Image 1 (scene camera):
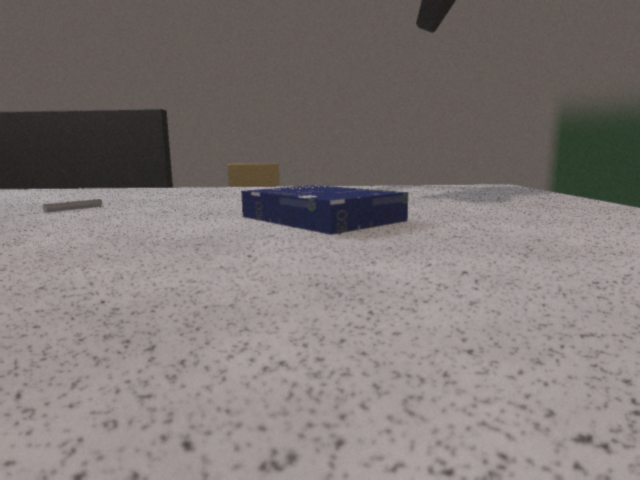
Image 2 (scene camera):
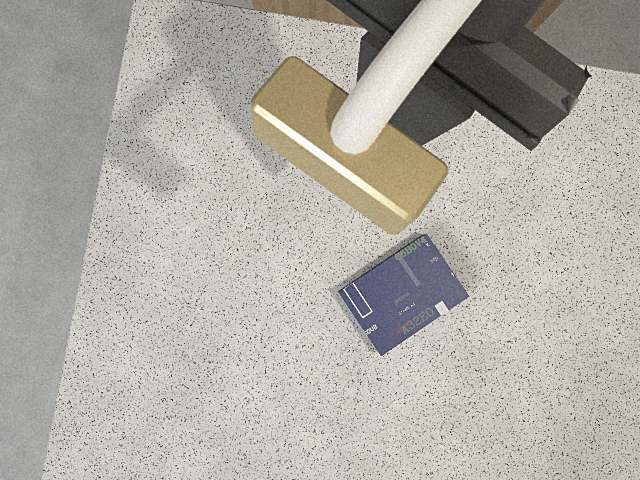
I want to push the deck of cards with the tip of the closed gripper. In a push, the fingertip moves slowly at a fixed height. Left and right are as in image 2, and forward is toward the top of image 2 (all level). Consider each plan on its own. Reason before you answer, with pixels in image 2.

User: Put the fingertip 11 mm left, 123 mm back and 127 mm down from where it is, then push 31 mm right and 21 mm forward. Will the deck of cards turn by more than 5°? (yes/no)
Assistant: Center of mass: (402, 293)
Path: (334, 336) to (370, 312)
Looking along the push, its line passes 1 mm left of the center of mass.
That leaves almost no lever to turn it.
Answer: no

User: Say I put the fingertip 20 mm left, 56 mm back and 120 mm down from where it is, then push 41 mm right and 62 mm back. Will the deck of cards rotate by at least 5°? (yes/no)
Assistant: Center of mass: (402, 293)
Path: (324, 260) to (372, 331)
Looking along the push, its line passes 41 mm right of the center of mass.
Pushing on the right turns it counterclockwise.
Answer: yes

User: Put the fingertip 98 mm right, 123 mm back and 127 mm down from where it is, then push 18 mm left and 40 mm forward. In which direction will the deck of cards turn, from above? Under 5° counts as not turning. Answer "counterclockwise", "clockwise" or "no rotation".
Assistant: Center of mass: (402, 293)
Path: (457, 335) to (437, 290)
Looking along the push, its line passes 30 mm right of the center of mass.
Pushing on the right turns it counterclockwise.
Answer: counterclockwise

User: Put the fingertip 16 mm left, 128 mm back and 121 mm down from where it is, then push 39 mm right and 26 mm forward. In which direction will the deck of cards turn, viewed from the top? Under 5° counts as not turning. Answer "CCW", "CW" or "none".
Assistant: Center of mass: (402, 293)
Path: (328, 343) to (373, 313)
The line of the push goes through the center of mass.
That leaves almost no lever to turn it.
Answer: none
